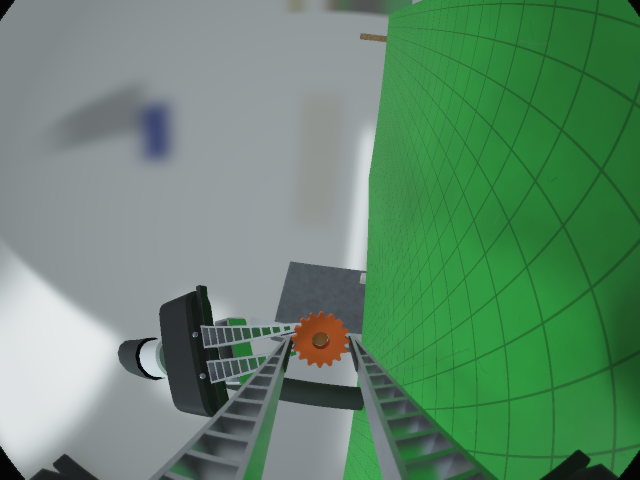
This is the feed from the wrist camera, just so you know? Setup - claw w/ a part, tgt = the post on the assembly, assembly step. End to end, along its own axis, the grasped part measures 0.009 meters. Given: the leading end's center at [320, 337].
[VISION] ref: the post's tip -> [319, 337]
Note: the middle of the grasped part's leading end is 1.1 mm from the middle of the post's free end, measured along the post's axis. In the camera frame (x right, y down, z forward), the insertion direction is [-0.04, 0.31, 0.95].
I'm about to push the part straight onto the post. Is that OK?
Not yet. Swing the part's rear end 4° toward the top of the picture, pivoting on its leading end. Then push it straight on.
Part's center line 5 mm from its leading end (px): [320, 339]
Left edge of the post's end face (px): [311, 337]
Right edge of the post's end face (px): [327, 337]
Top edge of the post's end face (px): [319, 329]
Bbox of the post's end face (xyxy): [311, 329, 327, 345]
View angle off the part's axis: 11°
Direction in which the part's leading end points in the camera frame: [-0.05, 0.25, 0.97]
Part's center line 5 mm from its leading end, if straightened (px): [320, 338]
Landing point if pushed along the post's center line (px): [320, 337]
